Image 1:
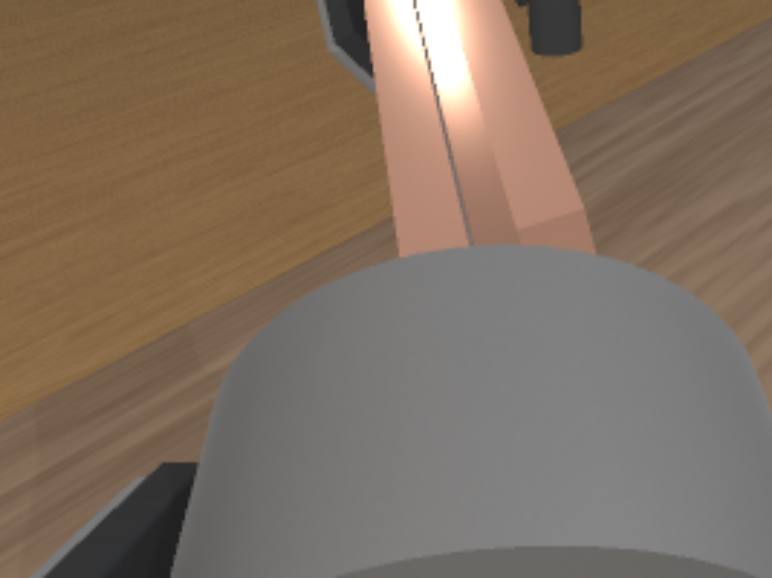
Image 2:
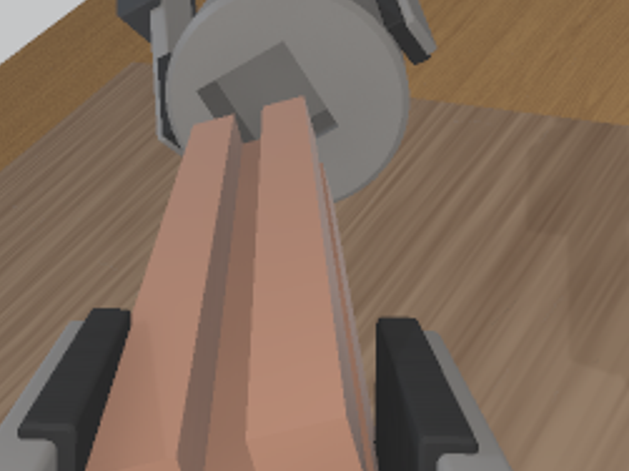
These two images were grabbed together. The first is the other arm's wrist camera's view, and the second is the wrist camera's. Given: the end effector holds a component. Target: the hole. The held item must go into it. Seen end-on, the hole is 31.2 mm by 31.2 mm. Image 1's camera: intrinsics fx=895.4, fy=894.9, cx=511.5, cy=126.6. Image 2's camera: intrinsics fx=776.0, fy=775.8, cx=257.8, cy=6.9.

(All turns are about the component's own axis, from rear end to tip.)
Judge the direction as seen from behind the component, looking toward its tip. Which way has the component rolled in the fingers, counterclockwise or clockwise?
counterclockwise

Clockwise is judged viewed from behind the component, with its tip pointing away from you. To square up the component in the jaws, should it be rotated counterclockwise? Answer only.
no

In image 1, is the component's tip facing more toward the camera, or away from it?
toward

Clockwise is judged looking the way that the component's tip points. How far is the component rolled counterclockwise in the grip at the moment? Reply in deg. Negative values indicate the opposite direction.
17
